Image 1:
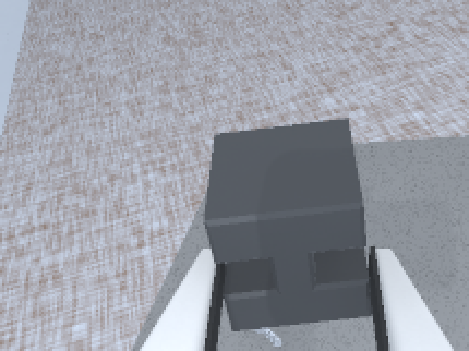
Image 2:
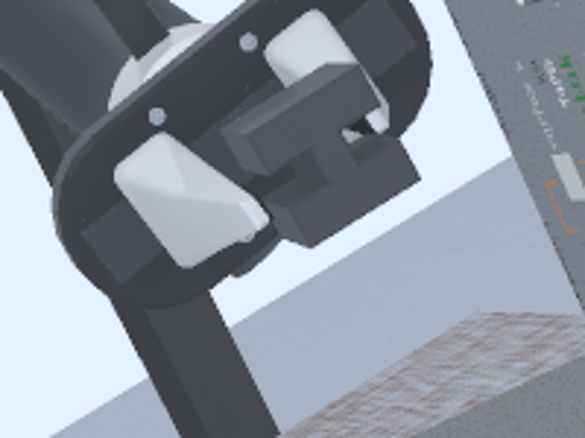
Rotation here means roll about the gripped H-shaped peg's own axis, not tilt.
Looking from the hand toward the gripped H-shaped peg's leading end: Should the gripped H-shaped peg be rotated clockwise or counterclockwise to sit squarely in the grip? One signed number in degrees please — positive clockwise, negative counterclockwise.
7
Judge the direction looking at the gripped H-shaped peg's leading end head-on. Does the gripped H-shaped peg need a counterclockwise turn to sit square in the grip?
Yes
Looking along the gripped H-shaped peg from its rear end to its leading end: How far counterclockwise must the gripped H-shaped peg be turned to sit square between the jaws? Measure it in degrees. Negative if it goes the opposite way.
-7
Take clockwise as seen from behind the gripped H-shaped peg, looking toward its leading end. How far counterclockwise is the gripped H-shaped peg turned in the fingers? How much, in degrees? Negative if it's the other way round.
7
